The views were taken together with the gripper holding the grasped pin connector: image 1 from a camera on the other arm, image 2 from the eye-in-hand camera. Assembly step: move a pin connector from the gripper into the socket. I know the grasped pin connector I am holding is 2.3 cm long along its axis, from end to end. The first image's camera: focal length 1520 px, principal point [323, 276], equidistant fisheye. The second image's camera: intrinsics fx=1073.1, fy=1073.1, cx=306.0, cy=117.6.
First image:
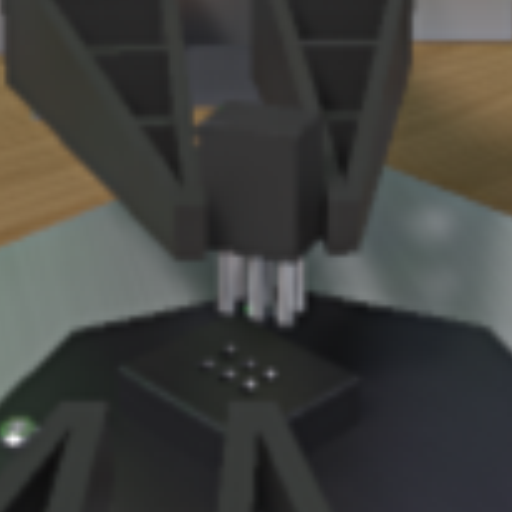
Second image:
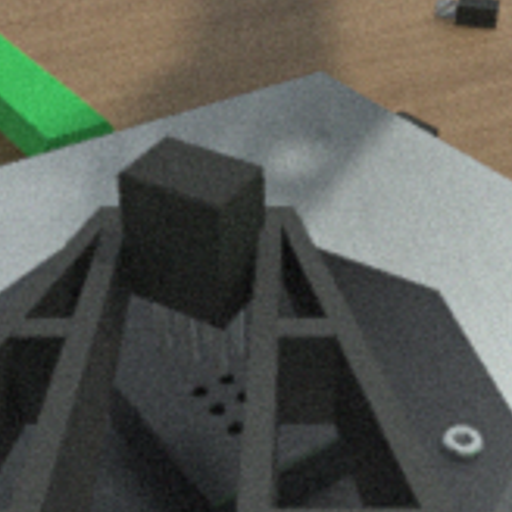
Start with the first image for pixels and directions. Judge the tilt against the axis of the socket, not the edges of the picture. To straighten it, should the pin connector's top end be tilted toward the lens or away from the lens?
Toward the lens, 3 degrees.
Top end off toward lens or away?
away
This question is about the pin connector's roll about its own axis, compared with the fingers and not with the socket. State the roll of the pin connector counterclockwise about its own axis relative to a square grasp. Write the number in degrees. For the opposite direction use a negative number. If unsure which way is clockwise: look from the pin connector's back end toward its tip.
-29
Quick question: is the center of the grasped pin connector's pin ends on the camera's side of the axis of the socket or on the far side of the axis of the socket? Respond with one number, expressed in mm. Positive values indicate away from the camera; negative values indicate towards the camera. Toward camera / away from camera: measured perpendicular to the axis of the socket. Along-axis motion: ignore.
0.8
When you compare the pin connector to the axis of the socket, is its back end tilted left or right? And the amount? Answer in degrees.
1 degree right
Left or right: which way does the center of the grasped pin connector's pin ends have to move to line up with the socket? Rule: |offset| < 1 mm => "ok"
Left
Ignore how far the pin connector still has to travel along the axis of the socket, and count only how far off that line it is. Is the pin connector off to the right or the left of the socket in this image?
The right
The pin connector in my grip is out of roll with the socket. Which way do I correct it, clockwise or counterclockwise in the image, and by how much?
Clockwise, by 24°.
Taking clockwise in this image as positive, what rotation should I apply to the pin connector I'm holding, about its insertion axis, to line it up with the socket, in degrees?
+24°
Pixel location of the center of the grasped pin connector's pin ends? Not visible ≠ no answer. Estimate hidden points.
[262, 308]
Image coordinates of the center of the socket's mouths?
[237, 371]
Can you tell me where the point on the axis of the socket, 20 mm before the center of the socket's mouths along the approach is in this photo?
[232, 215]
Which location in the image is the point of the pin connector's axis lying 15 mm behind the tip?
[261, 185]
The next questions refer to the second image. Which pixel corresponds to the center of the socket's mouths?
[230, 402]
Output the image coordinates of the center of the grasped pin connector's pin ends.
[200, 349]
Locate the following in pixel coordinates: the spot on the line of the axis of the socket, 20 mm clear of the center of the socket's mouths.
[230, 251]
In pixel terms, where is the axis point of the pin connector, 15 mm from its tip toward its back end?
[194, 235]
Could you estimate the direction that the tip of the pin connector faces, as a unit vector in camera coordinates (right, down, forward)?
[-0.01, 0.86, 0.51]
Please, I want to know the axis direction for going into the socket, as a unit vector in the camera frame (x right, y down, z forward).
[-0.03, 0.89, 0.46]
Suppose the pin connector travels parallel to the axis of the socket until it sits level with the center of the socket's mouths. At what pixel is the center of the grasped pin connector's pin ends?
[201, 405]
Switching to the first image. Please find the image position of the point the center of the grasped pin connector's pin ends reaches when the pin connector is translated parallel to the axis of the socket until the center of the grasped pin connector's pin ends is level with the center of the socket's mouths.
[264, 366]
